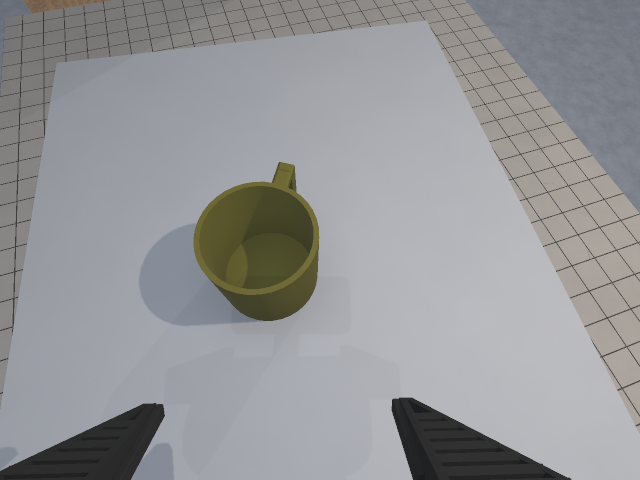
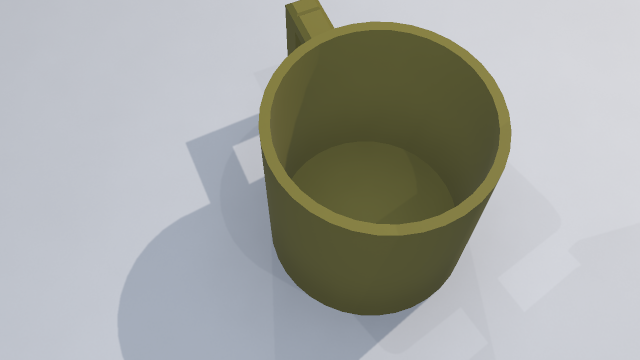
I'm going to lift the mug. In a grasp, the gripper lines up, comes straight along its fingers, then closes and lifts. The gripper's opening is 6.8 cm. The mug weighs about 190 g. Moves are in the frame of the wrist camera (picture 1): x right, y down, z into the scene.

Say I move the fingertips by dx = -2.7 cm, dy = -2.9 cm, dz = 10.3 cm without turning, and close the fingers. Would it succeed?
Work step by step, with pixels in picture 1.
Open fingertips: (198, 275) and (311, 274)
Their height above the table: 7.1 cm
Way in: clear.
The fingers overlap it by 0.8 cm from their tips.
They meet a corner or a slope.
That's too steep for friction to hold.
Answer: No.

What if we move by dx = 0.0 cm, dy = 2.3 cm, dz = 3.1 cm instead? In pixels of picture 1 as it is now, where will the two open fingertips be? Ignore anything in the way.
(200, 429) and (375, 425)
